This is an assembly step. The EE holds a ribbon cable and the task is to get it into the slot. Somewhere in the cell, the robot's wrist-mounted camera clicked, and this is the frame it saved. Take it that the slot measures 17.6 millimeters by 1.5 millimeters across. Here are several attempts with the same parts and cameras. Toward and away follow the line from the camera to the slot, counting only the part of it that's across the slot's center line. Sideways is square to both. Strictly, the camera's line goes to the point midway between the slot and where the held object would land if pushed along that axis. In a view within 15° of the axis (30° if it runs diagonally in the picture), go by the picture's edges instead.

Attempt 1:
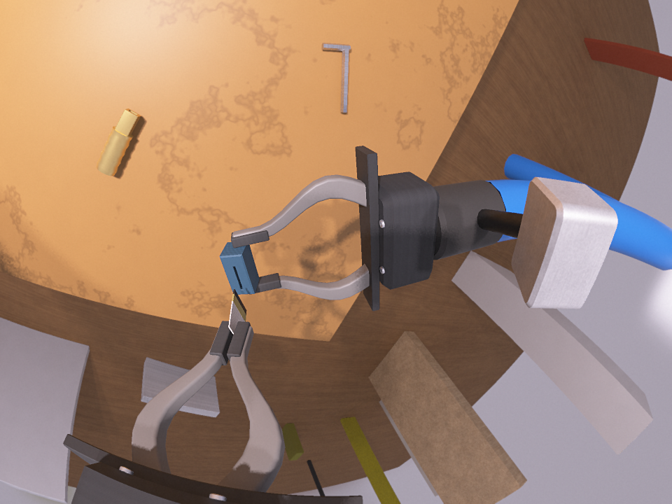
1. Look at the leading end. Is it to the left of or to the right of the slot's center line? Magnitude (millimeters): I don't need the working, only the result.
5.7 mm right

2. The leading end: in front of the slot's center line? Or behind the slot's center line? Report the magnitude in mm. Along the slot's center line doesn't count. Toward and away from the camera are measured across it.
3.2 mm behind

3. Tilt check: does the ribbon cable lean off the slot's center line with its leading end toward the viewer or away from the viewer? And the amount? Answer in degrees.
5 degrees away
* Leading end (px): [240, 300]
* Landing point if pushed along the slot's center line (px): [245, 285]

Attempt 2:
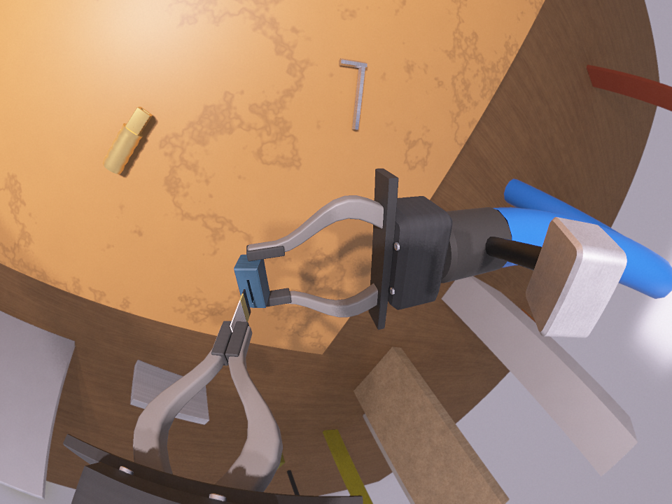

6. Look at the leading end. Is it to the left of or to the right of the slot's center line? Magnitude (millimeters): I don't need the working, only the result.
0.0 mm

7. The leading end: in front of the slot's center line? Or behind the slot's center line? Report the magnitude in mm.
0.0 mm

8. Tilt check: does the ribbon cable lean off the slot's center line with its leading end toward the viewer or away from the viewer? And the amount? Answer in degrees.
0 degrees
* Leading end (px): [247, 300]
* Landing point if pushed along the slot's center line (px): [250, 292]

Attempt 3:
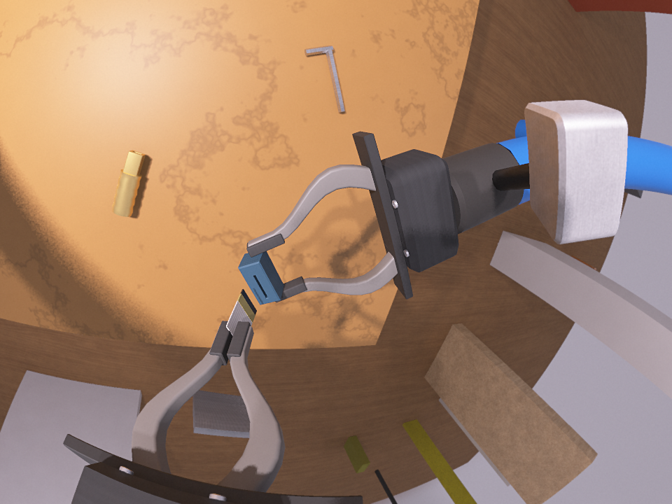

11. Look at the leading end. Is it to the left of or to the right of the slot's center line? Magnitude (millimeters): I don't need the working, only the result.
3.6 mm left

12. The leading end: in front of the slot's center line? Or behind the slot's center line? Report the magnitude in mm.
3.5 mm behind

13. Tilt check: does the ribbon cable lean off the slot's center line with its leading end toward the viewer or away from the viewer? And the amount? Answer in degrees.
2 degrees toward
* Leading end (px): [249, 300]
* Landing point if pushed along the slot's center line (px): [253, 289]

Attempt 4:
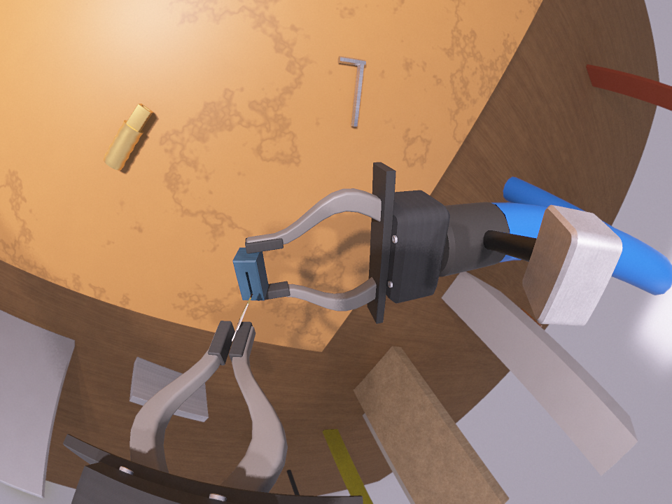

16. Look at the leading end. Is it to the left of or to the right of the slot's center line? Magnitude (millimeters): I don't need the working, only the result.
2.9 mm right

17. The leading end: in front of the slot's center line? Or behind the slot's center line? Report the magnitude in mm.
5.0 mm behind

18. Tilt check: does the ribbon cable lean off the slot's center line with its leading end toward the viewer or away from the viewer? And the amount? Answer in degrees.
6 degrees away
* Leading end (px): [247, 304]
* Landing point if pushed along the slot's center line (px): [251, 291]

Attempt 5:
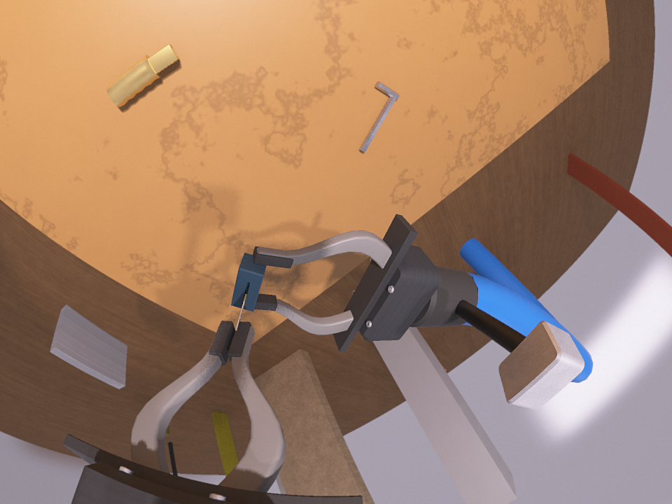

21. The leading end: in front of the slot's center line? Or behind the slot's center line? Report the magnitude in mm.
3.0 mm behind

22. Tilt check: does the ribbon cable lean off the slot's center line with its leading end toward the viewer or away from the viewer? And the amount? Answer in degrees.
0 degrees
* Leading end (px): [244, 300]
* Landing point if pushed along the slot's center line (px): [245, 297]

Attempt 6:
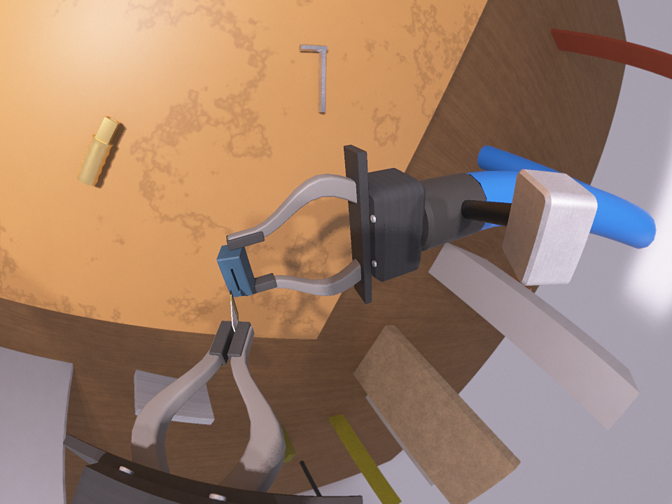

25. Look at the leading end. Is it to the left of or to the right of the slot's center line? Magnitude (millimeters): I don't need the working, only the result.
1.9 mm right

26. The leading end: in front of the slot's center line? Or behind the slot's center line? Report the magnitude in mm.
4.4 mm behind

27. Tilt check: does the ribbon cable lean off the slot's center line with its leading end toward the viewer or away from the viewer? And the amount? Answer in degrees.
7 degrees away
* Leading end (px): [234, 301]
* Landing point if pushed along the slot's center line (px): [237, 286]

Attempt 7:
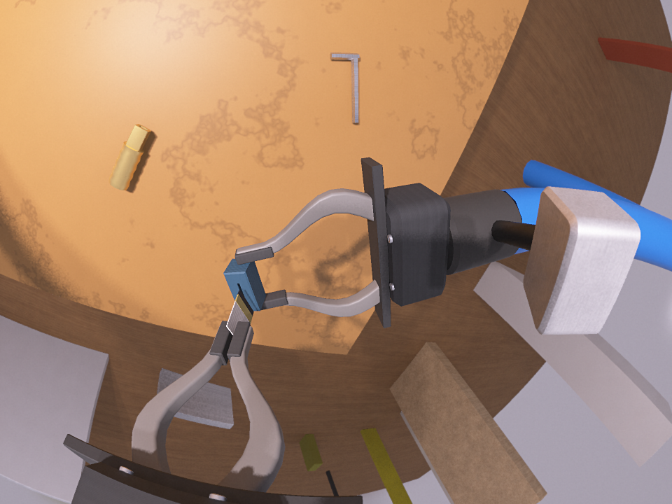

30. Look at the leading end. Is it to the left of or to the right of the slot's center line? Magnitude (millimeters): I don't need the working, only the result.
3.3 mm right

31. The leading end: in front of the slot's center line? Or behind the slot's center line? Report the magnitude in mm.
2.2 mm in front

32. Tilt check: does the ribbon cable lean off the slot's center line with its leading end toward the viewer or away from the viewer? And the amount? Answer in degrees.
4 degrees away
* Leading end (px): [246, 301]
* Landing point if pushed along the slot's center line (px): [248, 295]

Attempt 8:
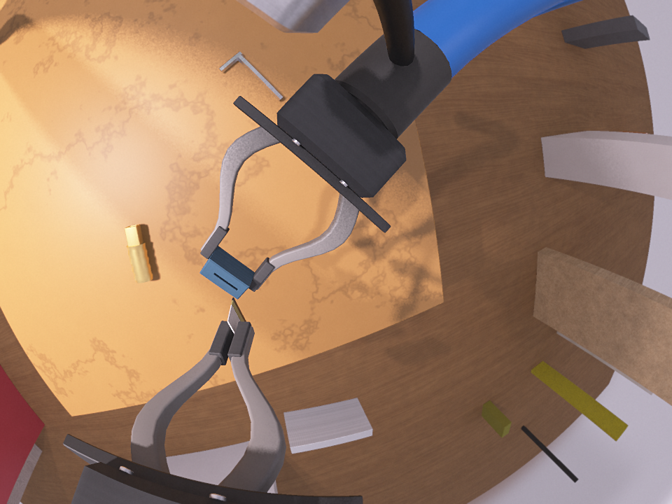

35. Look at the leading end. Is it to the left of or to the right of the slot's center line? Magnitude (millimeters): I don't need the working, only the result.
14.0 mm right

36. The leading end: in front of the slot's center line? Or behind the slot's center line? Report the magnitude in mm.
3.8 mm behind

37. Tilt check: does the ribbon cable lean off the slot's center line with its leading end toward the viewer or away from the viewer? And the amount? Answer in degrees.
20 degrees away
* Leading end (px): [239, 309]
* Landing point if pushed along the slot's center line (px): [244, 295]
